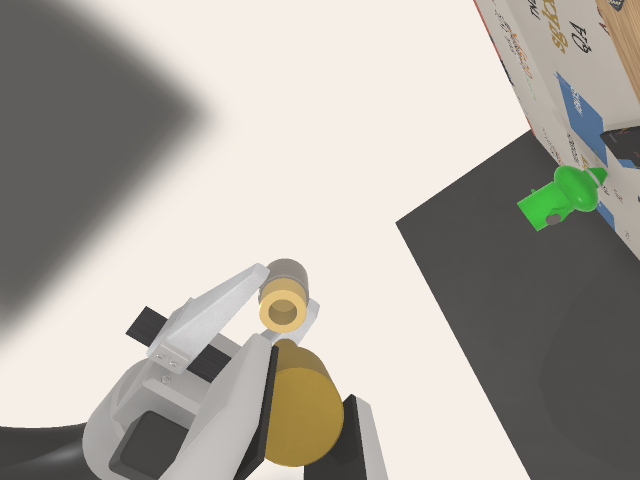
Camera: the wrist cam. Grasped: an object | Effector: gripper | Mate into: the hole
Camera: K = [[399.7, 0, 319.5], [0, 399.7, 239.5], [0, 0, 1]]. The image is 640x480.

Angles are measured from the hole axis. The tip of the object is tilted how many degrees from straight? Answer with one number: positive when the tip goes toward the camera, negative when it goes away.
-21°

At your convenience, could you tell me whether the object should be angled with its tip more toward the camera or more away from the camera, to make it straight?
Toward

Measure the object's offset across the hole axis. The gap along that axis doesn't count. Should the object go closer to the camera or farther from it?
Closer

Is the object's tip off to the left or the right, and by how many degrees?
The left, 3°

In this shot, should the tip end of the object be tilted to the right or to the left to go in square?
It should be tilted to the right.

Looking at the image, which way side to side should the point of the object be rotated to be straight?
Right

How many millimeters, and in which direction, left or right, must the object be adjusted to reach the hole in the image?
2 mm, left

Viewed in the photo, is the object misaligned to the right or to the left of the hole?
Right

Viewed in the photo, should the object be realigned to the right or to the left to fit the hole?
Left
